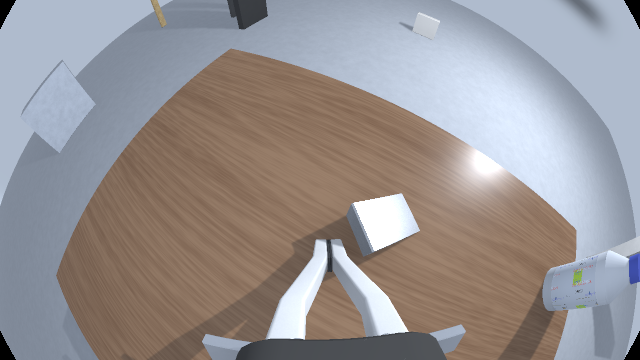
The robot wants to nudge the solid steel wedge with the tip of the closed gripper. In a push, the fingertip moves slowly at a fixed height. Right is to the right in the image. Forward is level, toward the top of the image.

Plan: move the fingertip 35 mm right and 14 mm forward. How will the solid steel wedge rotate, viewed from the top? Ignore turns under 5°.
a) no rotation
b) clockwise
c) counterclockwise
a

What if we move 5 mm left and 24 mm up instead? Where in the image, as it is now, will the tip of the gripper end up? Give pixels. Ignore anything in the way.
[322, 241]

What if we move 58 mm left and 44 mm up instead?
[244, 233]
